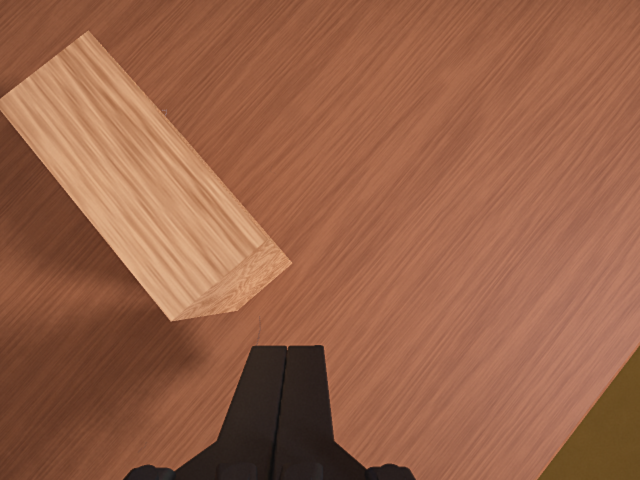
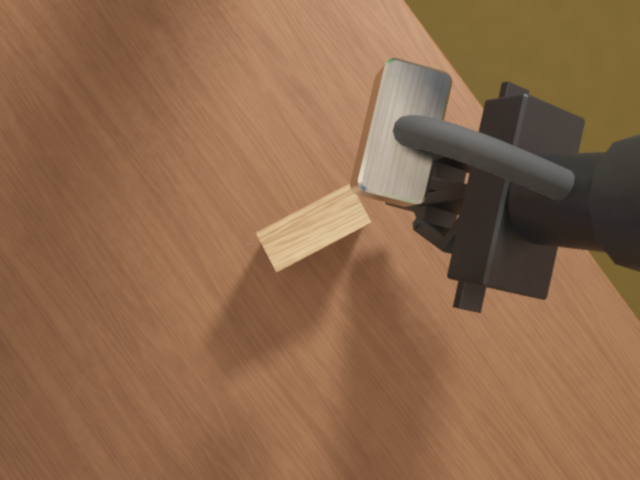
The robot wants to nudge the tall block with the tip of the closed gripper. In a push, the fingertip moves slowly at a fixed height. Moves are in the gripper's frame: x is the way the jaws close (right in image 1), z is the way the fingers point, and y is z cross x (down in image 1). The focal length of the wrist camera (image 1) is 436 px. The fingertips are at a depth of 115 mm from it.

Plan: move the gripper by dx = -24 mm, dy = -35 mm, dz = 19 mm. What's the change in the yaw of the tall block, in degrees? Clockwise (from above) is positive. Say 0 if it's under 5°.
0

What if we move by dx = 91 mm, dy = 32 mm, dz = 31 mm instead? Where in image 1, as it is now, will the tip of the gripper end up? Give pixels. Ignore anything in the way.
(557, 397)

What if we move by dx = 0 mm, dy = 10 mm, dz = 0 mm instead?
(291, 412)

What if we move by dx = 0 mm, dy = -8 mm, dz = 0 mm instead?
(288, 357)

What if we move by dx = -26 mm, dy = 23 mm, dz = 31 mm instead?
(222, 378)

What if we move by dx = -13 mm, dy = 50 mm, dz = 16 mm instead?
(259, 472)

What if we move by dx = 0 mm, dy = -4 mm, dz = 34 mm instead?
(296, 307)

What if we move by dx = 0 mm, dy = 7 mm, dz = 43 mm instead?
(299, 320)
